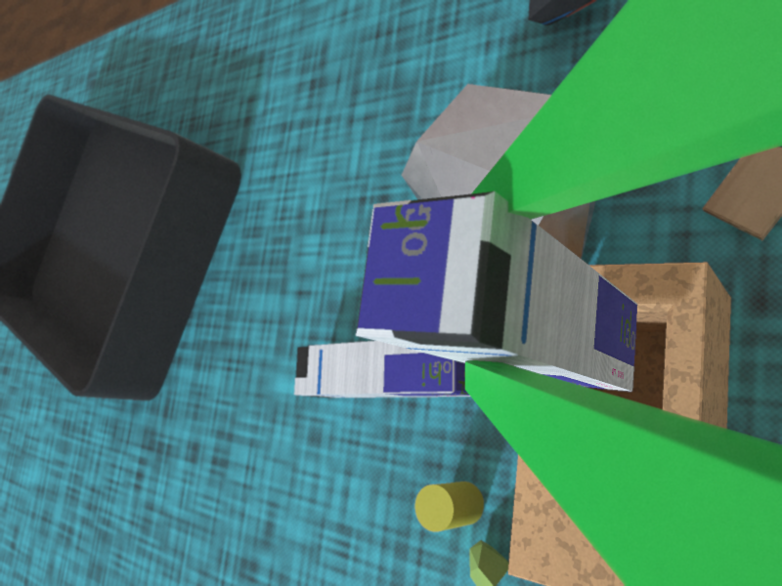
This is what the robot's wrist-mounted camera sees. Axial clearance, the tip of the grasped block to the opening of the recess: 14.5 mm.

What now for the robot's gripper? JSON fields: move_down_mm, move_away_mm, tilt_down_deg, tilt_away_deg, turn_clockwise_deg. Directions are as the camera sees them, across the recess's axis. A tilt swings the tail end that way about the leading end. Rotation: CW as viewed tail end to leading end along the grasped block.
{"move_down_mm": 1.4, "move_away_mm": -0.5, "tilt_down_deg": 1, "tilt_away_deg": 0, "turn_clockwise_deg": 0}
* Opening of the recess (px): (609, 358)
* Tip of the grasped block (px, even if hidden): (591, 345)
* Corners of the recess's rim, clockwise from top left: (564, 309), (665, 310), (660, 414), (557, 403)
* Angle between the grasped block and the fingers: 47°
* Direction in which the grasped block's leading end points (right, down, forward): [0.58, 0.21, 0.79]
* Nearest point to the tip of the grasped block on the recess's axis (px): (591, 351)
